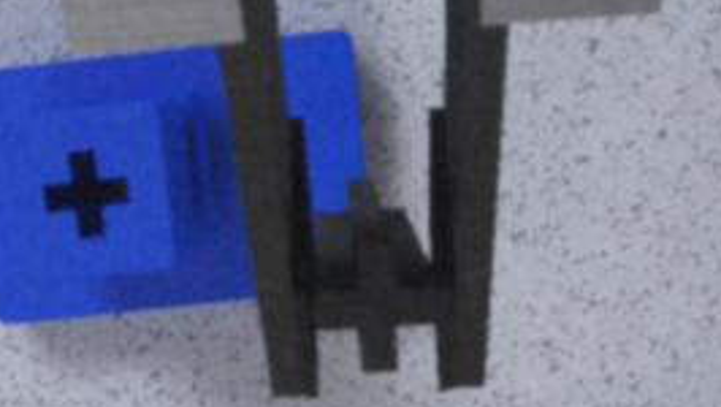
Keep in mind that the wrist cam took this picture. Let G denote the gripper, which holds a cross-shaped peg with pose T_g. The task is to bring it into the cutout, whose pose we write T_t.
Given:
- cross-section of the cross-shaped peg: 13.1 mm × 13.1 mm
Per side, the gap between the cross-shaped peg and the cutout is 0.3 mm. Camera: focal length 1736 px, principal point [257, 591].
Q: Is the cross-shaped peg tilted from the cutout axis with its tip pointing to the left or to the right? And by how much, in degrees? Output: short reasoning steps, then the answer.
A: Tip at [360, 222]
50 mm back along its center line: [368, 264]
If it were straight, that would be at [363, 255]
The difference has a component of 5.9 px to the right
At about 8.16 px/mm, that's 5.9 / 8.16 = 0.7 mm
Its rear end leans asin(0.7 / 50) = 1° that way, so its tip points to the left
Answer: left, 1 deg
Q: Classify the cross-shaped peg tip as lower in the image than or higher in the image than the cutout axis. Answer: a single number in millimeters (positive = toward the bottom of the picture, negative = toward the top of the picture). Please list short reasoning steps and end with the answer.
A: Tip at [360, 222], cutout at [86, 194]
Gap along the axis ≈ 15.2 mm
Pushed straight in, it lands at [360, 214]
Its miss has a component of 18.8 px toward the bottom of the picture
Scale that way ≈ 6.44 px/mm
Offset = 18.8 / 6.44 = 2.9 mm
Answer: 2.9
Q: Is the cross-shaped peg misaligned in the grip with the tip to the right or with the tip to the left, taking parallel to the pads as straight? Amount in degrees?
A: left, 1 deg
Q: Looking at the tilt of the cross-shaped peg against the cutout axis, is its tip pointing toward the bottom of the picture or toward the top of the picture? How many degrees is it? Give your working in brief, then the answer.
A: Tip at [360, 222]
50 mm back along its center line: [368, 264]
If it were straight, that would be at [363, 255]
The difference has a component of 8.7 px toward the bottom of the picture
At about 8.27 px/mm, that's 8.7 / 8.27 = 1.1 mm
Its rear end leans asin(1.1 / 50) = 1° that way, so its tip points toward the top of the picture
Answer: up, 1 deg
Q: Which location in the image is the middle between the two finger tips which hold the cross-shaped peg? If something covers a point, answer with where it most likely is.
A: [374, 308]
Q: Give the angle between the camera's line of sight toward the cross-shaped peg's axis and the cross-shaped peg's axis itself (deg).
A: 6 deg
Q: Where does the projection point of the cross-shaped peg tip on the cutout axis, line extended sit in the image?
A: [71, 201]
